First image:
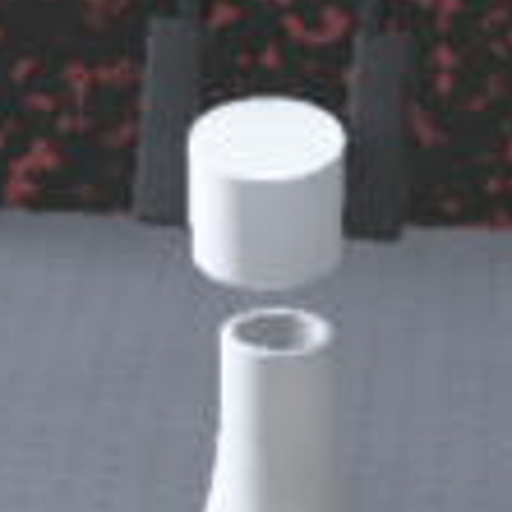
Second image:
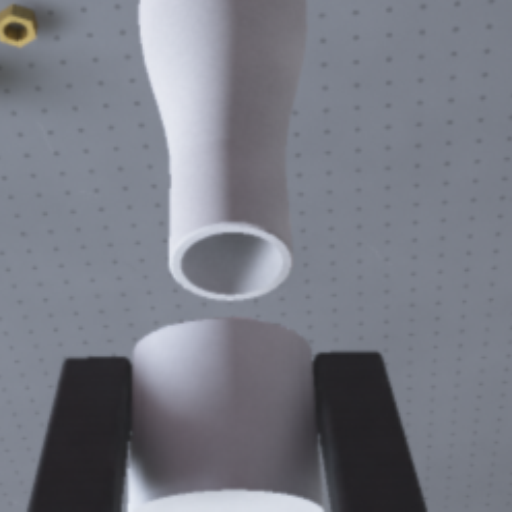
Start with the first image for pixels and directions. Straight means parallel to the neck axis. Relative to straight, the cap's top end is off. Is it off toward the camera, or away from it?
toward
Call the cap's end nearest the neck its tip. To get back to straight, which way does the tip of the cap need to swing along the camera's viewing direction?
Toward the camera
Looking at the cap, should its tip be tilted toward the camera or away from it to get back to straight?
toward
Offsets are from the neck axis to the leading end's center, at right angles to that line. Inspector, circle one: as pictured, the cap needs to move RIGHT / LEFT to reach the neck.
Right
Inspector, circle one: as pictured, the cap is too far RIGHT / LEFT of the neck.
Left
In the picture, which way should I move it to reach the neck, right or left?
right
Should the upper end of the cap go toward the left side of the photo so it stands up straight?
No
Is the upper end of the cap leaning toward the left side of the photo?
Yes
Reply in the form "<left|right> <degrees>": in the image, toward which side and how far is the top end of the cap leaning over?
left 2
